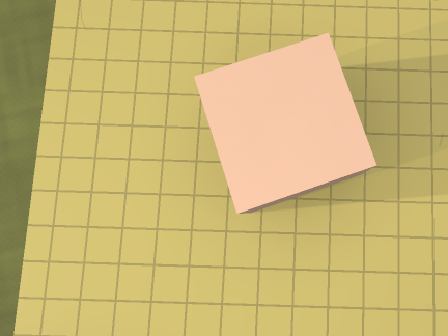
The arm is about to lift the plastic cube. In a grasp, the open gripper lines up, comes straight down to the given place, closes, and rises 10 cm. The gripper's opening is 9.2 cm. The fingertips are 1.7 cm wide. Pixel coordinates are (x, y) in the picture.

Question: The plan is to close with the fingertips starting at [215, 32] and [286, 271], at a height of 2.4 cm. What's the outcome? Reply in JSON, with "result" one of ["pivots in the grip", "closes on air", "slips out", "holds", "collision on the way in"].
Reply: {"result": "holds"}
